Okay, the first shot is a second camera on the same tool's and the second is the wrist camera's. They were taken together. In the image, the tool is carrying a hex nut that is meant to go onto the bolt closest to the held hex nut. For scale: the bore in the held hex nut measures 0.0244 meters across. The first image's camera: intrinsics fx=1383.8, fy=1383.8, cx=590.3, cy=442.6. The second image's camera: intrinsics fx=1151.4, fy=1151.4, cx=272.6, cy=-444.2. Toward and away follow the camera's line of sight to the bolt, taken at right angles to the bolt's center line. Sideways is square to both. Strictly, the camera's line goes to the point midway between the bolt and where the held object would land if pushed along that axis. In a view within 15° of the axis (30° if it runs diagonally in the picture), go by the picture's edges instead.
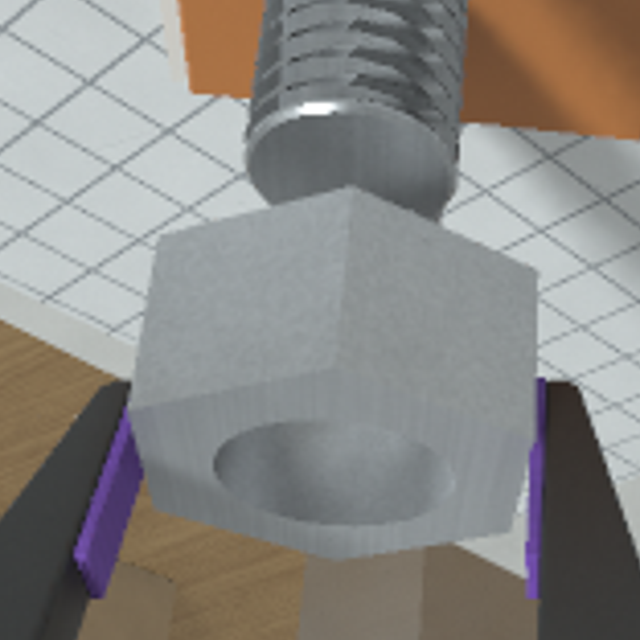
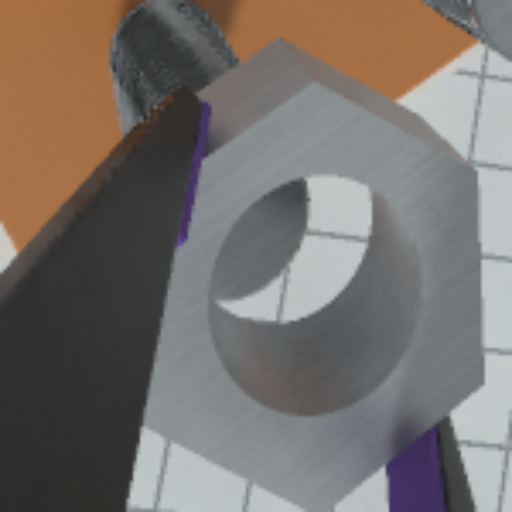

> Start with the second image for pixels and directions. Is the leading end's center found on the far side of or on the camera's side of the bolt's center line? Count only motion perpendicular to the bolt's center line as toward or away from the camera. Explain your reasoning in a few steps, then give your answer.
The second image: leading end at [279, 218], bolt at [228, 213]
The first image: leading end at [351, 309], bolt at [350, 178]
Let g be the gap along the axis, d the offset away from the second image's camera, and s the offset to the right in the second image
s ≈ 5.7 mm
In the second image it looks 3.4 mm out along the axis: 0.39 g + 0.92 d - 0.04 s = 3.4
In the first image it looks 14.0 mm out along the axis: 0.79 g - 0.02 d + 0.61 s = 14.0
Solving: g = 13.3 mm, d = -1.7 mm
Final answer: Camera's side
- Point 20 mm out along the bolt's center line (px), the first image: [334, 332]
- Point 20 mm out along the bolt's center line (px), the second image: [255, 279]
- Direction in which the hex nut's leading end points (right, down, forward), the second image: [-0.20, 0.15, 0.97]
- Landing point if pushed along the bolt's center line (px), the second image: [260, 180]
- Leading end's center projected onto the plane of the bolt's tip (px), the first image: [360, 211]
